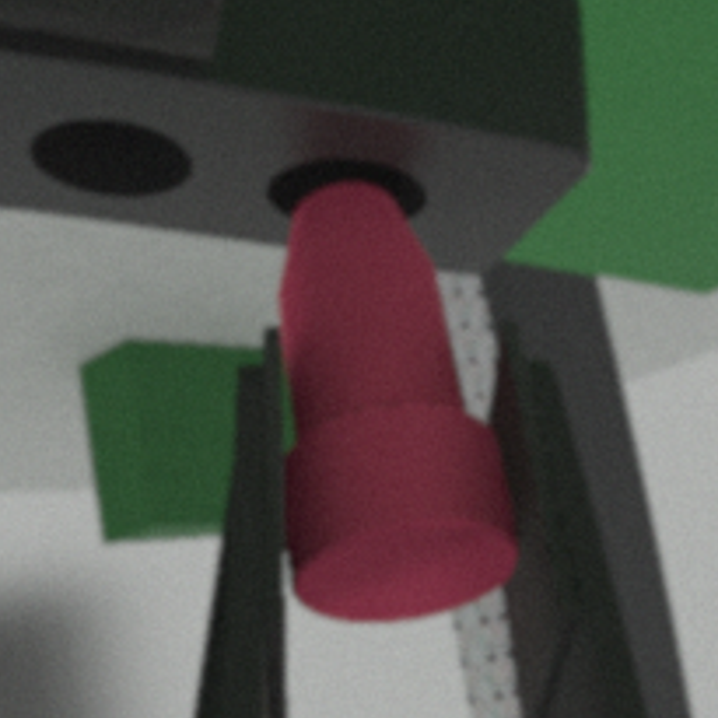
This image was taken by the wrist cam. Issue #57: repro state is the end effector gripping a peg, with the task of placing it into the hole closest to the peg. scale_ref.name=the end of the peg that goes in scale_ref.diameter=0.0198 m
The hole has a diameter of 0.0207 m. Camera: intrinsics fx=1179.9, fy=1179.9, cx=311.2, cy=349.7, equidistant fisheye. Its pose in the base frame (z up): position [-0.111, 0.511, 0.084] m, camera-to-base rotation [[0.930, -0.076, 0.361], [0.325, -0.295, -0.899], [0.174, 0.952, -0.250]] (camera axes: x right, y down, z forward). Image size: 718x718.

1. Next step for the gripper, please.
Swing the peg's rear end 9° left and 17° to the far side, pivoting on its tip. Shift the peg 2.1 mm to the near side. Then slide it straight in.
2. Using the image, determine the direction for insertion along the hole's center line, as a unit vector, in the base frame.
[0.24, 0.00, -0.97]
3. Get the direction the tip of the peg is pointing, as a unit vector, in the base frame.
[0.17, -0.32, -0.93]
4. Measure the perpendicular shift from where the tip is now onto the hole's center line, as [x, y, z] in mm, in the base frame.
[-0.7, 2.0, -0.2]
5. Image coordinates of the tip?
(345, 220)
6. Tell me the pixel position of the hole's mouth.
(346, 196)
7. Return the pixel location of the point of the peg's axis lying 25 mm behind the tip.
(373, 379)
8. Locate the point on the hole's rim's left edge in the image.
(265, 193)
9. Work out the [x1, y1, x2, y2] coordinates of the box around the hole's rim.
[266, 157, 427, 230]
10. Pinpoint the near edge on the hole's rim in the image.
(348, 158)
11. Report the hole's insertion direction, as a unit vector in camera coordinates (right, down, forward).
[0.05, -0.94, 0.33]
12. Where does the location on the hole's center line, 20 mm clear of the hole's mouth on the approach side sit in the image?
(339, 343)
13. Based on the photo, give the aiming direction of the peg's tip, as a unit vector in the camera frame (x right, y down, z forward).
[-0.11, -0.80, 0.58]
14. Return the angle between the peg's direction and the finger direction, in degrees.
12
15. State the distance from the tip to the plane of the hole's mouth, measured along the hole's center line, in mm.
2.3
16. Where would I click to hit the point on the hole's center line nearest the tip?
(345, 213)
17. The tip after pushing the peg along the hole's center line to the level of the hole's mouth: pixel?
(345, 203)
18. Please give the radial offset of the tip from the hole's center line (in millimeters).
2.1
